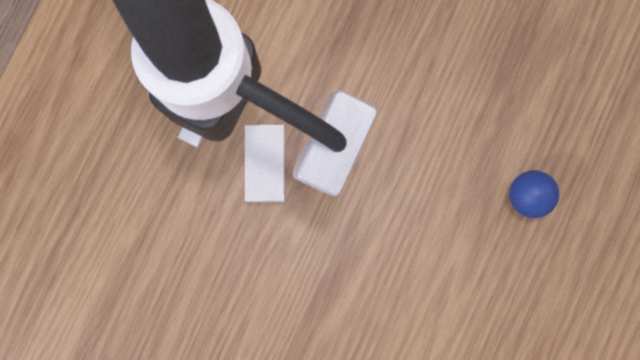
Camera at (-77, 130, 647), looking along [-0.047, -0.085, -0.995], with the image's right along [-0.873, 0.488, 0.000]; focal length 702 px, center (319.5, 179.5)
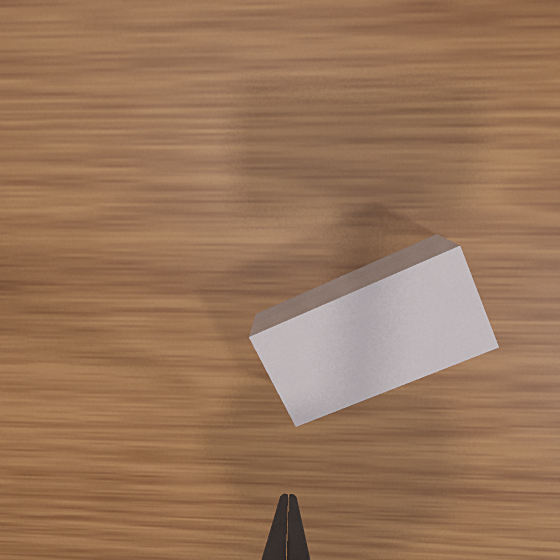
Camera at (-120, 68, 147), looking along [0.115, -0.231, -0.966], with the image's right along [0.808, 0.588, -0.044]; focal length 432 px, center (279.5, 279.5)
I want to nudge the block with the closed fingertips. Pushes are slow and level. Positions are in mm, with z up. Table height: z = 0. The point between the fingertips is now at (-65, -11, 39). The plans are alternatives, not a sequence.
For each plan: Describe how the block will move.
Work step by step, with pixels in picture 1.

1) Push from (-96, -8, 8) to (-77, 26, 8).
Center of mass: (265, 164)
Path: (265, 107) to (265, 148)
The line of the push goes through the center of mass.
That leaves almost no lever to turn it.
Answer: It slides along with almost no turn.

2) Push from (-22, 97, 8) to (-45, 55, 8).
Center of mass: (265, 164)
Path: (249, 245) to (249, 192)
Looking along the push, its line passes 14 mm left of the center of mass.
Pushing on the left turns it clockwise.
Answer: It slides, and turns clockwise by about 10° (seen from above).
